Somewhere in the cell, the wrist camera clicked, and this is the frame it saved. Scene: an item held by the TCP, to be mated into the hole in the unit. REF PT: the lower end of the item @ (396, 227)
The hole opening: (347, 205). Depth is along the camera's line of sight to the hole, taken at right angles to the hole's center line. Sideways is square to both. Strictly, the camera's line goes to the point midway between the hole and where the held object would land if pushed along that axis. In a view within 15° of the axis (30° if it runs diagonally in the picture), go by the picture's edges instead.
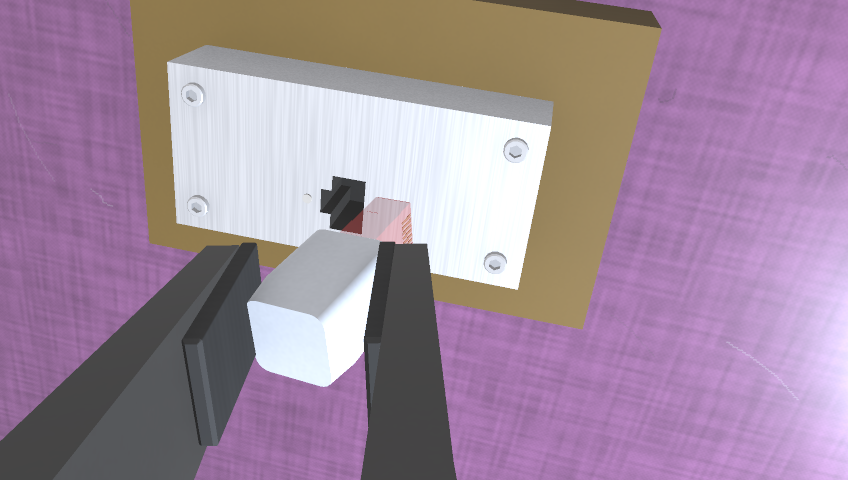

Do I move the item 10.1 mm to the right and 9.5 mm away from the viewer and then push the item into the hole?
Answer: No. That move goes the wrong way. Tilt the item's tail end 9 degrees to the right and 11 degrees toward the viewer, pivoting on its tip. Roll it 8 degrees clockwise, as seen from its tail end. Shift the item 10.1 mm to the left and 9.5 mm away from the viewer. Then push it straight in.

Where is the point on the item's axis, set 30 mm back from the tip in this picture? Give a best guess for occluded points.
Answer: (307, 323)

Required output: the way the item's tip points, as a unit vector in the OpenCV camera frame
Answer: [0.40, -0.48, 0.78]

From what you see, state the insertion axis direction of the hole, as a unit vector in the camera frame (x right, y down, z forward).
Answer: [0.18, -0.44, 0.88]

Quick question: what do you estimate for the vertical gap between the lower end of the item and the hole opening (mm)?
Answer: 14.3 mm

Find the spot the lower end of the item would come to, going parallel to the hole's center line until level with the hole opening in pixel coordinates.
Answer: (412, 196)
